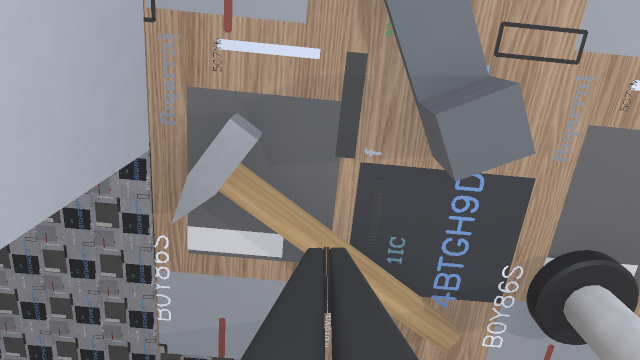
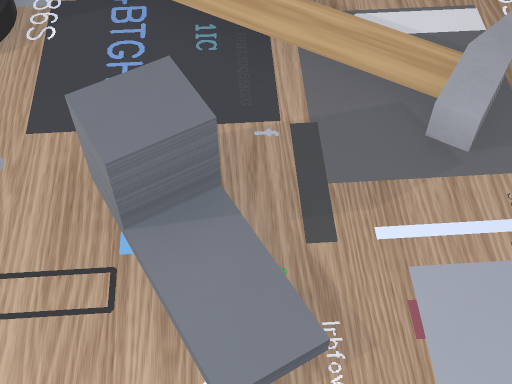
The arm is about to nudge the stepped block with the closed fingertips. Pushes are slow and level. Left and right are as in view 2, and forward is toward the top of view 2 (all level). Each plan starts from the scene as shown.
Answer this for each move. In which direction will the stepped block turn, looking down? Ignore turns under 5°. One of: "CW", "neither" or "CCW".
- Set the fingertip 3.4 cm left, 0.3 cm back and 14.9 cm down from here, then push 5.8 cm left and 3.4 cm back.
CCW
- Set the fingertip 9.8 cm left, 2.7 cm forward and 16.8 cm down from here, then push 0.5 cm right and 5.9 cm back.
neither
